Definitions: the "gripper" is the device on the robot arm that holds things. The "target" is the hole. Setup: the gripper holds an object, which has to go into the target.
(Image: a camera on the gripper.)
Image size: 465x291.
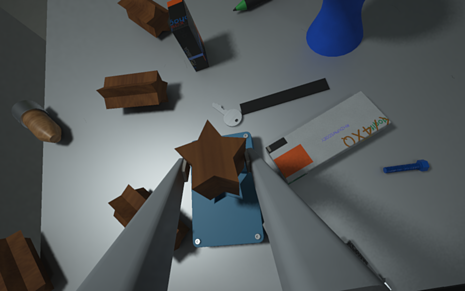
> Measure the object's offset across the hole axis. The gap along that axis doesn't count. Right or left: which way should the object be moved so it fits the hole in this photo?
left
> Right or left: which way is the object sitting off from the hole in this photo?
right
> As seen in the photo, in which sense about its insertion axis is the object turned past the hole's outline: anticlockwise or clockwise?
anticlockwise
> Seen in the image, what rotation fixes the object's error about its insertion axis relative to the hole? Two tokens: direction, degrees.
clockwise 3
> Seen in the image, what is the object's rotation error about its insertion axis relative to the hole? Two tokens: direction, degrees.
anticlockwise 3
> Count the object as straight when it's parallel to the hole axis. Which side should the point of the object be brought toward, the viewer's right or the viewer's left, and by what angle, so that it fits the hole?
The viewer's right, 11°
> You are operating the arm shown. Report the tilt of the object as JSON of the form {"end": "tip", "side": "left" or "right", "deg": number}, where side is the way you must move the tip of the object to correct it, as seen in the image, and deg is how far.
{"end": "tip", "side": "right", "deg": 11}
